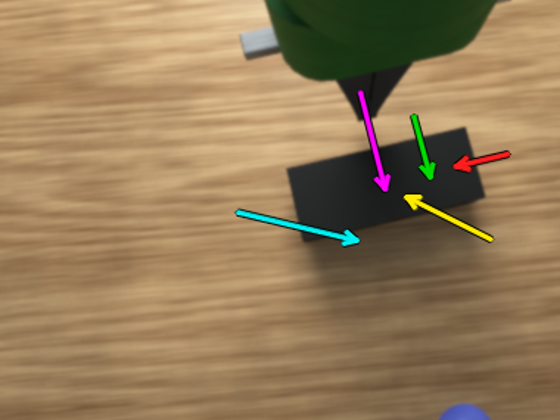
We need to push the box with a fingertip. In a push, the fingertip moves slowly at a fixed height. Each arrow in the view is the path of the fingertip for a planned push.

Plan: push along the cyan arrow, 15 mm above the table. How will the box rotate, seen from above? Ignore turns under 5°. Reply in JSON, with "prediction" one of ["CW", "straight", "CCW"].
{"prediction": "CCW"}
